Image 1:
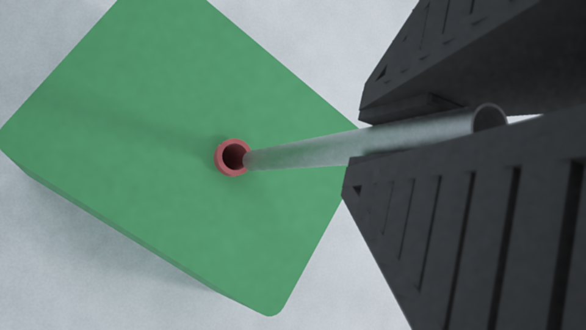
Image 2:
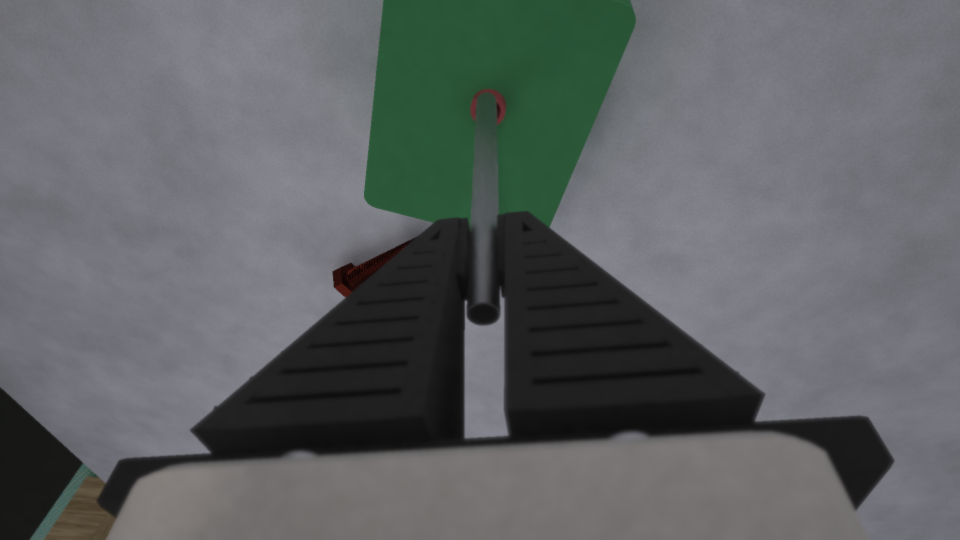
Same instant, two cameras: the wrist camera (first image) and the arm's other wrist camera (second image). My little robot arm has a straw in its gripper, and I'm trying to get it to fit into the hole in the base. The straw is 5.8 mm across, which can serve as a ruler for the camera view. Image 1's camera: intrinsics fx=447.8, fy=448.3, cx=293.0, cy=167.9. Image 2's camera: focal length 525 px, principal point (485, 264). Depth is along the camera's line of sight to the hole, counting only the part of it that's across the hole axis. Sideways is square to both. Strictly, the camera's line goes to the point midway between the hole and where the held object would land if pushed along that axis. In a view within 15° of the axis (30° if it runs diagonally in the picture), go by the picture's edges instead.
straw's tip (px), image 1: (252, 160)
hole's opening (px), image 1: (235, 156)
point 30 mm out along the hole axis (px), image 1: (277, 137)
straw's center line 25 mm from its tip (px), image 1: (287, 156)
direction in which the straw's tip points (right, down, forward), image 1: [-0.40, 0.03, 0.91]
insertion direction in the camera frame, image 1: [-0.42, 0.12, 0.90]
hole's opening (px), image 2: (487, 111)
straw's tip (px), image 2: (486, 102)
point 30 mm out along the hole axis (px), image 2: (476, 165)
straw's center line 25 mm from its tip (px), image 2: (485, 146)
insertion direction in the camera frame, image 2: [0.10, -0.67, 0.73]
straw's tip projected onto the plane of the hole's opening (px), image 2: (487, 97)
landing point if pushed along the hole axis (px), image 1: (248, 162)
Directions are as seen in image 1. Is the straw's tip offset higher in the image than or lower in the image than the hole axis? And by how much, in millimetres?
2.9 mm lower
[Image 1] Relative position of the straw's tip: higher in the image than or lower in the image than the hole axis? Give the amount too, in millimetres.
2.9 mm lower
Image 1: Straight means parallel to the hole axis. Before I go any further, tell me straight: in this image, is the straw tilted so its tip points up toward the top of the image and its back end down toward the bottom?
Yes
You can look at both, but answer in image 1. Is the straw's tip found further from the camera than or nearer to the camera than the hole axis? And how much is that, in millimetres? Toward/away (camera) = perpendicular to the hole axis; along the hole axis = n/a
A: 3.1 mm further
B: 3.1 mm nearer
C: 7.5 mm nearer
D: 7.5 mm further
A
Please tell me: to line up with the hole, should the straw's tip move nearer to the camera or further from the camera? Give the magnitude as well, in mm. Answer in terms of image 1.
3.1 mm nearer
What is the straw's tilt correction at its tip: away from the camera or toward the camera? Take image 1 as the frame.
The tip needs 3° toward the camera.
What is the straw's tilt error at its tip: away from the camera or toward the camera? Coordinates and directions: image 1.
The tip is off by 3° away from the camera.
